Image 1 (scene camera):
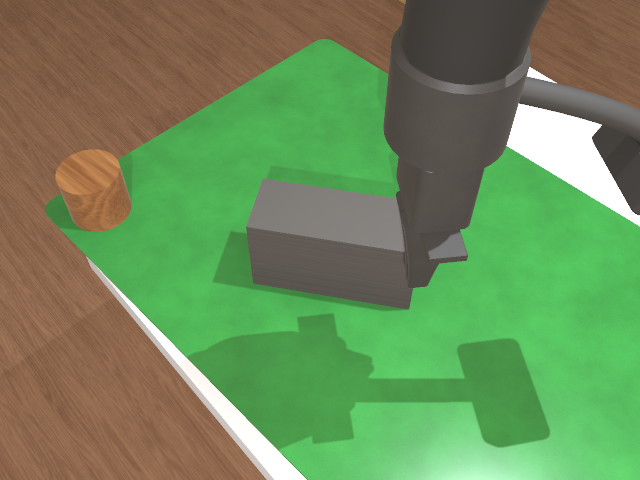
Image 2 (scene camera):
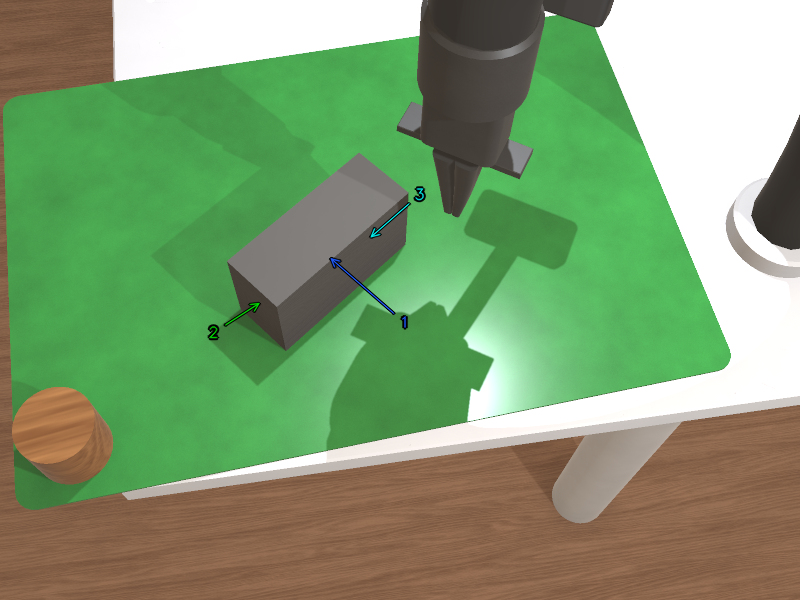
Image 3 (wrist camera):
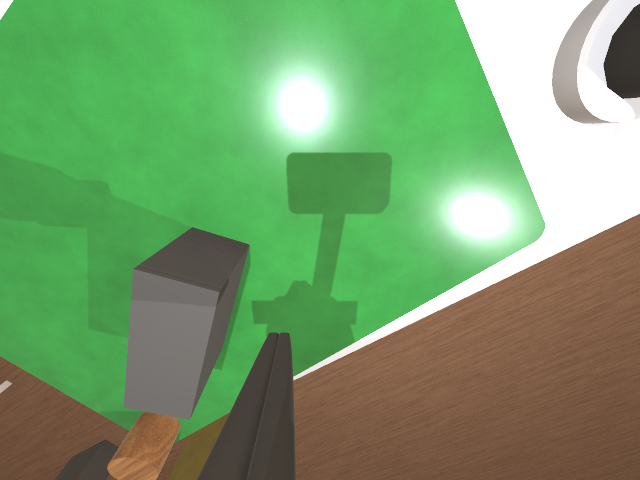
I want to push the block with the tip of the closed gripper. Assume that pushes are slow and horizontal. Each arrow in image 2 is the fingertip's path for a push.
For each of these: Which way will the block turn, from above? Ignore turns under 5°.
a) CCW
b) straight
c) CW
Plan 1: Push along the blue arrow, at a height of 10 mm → a
